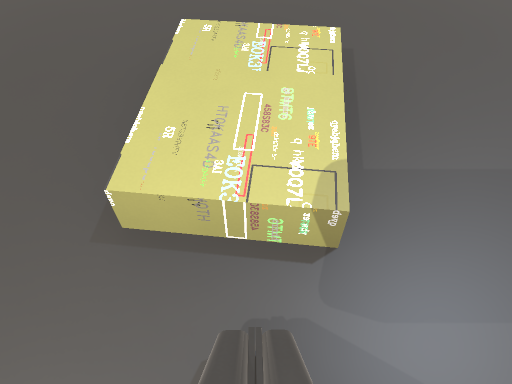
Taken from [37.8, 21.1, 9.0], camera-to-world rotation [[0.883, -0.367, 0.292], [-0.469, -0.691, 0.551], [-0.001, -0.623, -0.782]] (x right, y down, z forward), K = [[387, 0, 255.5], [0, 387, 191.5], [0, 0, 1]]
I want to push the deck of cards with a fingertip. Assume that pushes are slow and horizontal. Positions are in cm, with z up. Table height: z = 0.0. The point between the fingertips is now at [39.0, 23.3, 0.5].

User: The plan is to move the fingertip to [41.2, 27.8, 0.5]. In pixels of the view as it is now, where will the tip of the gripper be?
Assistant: [251, 171]

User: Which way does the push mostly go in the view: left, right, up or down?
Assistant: up

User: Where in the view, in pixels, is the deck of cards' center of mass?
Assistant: [246, 113]

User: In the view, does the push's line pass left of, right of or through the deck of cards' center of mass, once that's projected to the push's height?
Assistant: Through it

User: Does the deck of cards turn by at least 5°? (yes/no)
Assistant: no
